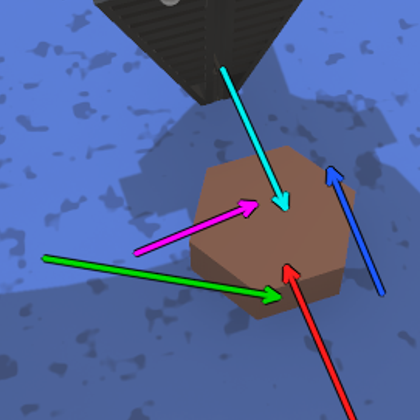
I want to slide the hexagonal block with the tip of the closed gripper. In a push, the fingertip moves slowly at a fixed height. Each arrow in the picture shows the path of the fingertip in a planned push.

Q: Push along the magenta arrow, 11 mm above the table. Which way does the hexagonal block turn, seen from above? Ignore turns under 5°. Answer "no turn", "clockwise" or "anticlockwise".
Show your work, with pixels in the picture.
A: The push goes from [136, 253] to [254, 204].
In the picture, it goes mostly right.
The center of mass is at [272, 230]. Projected to the push's height, it's at [273, 225].
The push's line passes above the center of mass.
Pushing right, above the center of mass, turns it clockwise.
Answer: clockwise
